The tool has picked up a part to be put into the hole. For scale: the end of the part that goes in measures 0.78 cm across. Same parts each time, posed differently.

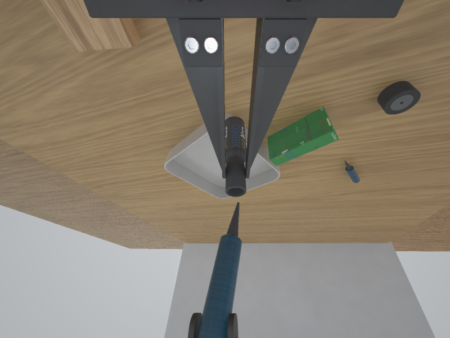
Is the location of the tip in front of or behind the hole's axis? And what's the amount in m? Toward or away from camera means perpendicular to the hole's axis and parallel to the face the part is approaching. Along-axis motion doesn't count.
Behind, 0.0007 m
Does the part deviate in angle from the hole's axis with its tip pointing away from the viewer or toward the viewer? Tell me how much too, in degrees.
Away, 12°
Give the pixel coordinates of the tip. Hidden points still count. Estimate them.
(238, 202)
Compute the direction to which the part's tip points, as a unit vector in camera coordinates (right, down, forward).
[0.20, -0.66, 0.73]

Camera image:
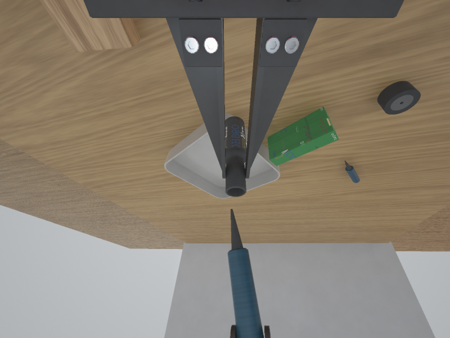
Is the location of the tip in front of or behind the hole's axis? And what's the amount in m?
Behind, 0.0033 m
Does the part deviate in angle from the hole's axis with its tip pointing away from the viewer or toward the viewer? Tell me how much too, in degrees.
Toward, 1°
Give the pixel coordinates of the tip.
(231, 209)
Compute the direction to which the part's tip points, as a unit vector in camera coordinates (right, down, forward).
[-0.13, -0.80, 0.58]

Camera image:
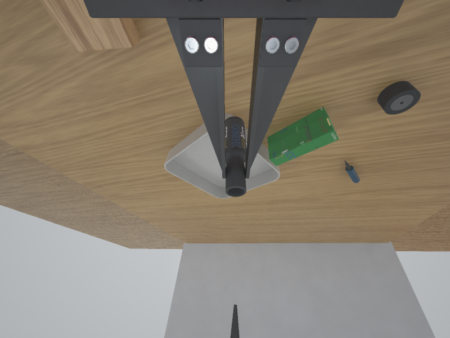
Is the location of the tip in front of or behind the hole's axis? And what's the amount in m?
Behind, 0.0001 m
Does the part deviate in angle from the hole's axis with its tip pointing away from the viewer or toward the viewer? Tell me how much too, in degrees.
Toward, 2°
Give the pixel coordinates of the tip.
(235, 304)
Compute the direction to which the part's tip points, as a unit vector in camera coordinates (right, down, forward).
[0.04, -0.82, 0.57]
